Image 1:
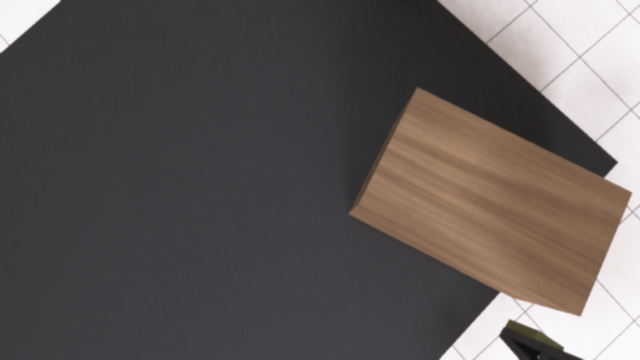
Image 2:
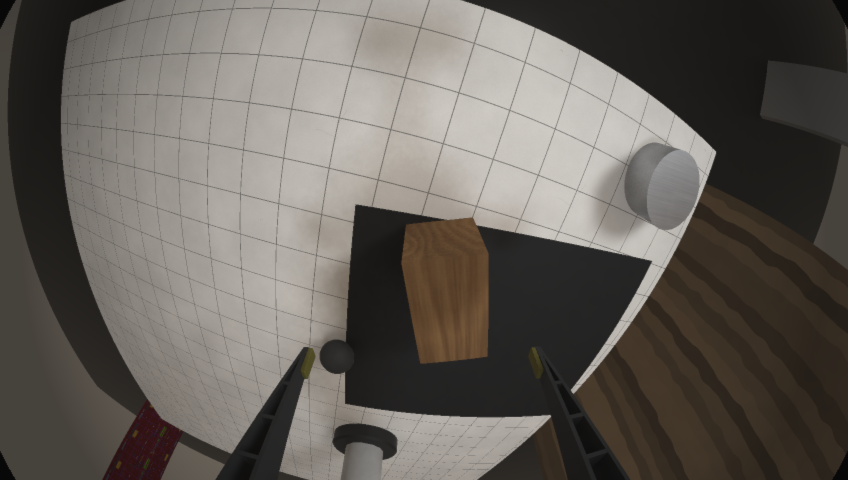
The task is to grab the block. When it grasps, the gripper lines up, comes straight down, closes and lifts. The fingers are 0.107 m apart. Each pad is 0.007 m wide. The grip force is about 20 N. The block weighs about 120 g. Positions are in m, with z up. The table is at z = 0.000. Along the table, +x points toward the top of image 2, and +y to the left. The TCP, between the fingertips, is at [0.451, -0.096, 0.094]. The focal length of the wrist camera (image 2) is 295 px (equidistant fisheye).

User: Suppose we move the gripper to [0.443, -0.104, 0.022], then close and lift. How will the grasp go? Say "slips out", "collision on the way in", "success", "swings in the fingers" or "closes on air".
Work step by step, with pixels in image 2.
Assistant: Open fingertips: [356, 284] and [508, 284]
Their height above the table: 0.022 m
Way in: clear.
The fingers overlap it by 0.032 m from their tips.
Width at the pads: 0.047 m
Once gripped, the pads press on it about 5° from head-on.
Weight: about 120 g
Center of mass: [447, 291], 0.003 m horizontally from the middle of where it's gripped
The pads can hold that.
Answer: success
